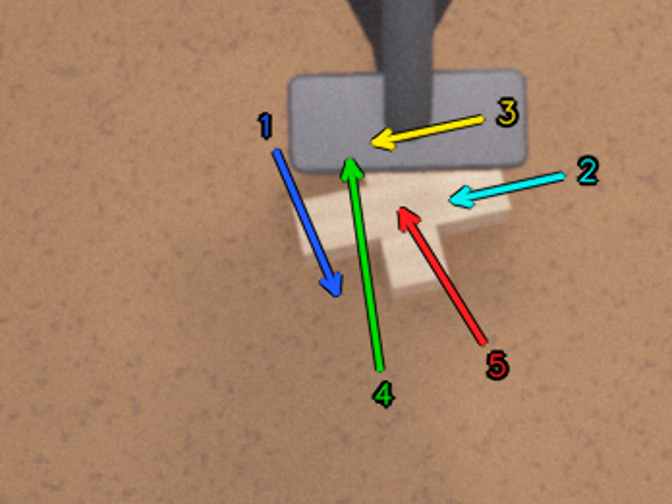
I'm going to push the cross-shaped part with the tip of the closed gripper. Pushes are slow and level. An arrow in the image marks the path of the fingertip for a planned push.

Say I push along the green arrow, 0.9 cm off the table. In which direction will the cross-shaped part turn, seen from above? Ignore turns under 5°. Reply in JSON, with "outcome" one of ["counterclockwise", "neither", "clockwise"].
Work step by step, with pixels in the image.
The push goes from (380, 368) to (349, 161).
In the image, it goes mostly up.
The center of mass is at (401, 212).
The push's line passes left of the center of mass.
Pushing up, left of the center of mass, turns it clockwise.
Answer: {"outcome": "clockwise"}
